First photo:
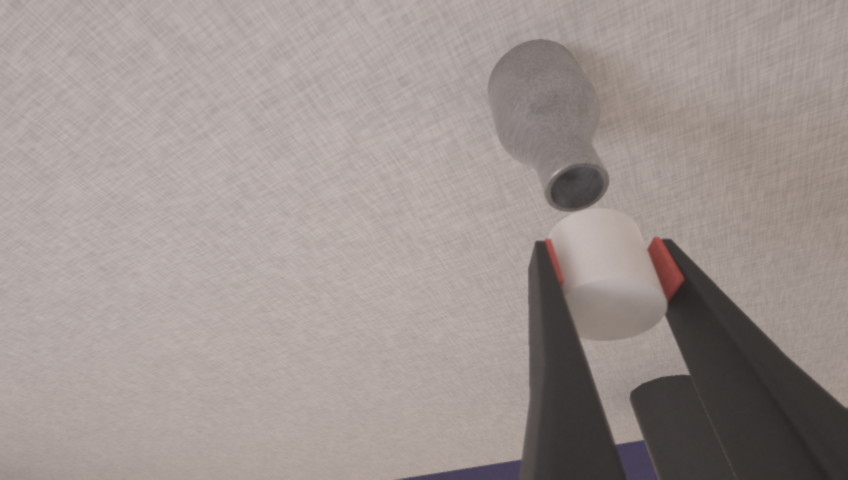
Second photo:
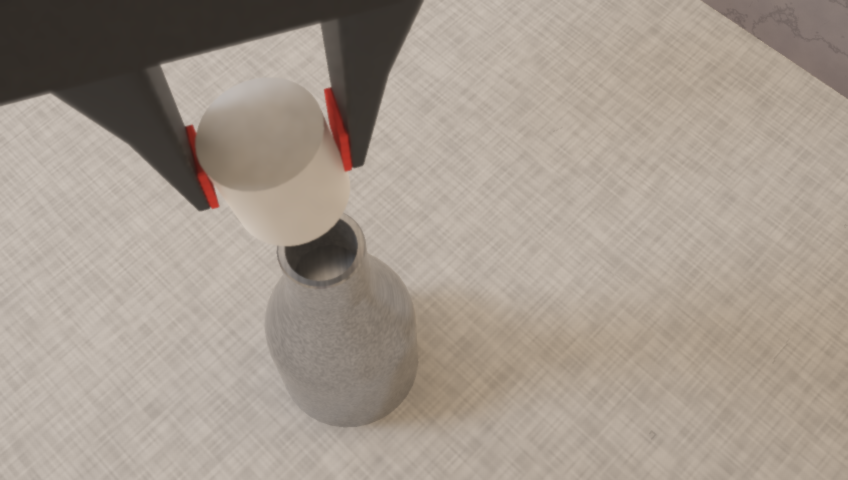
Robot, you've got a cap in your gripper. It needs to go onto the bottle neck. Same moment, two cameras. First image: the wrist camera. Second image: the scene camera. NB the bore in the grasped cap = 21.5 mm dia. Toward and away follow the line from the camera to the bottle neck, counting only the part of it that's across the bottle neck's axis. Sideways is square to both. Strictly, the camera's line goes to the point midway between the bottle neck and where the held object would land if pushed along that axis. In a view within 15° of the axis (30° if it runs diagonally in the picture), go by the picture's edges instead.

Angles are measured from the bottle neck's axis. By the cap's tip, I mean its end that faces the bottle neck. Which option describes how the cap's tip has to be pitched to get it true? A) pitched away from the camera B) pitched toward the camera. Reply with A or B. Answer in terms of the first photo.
B
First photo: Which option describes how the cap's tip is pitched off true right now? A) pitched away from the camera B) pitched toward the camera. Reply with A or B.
A
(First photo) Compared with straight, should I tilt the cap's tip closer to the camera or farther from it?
Closer to the camera.
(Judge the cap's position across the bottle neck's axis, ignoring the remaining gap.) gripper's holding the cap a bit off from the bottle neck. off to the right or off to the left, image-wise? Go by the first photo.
to the left
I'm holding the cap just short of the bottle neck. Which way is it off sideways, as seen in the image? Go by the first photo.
Left.
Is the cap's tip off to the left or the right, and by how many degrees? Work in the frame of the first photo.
The right, 6°
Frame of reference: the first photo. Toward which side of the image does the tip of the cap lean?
Right
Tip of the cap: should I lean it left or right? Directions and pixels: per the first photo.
Left.
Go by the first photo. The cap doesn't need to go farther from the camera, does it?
Yes, it does.
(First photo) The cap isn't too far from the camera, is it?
No, it isn't.
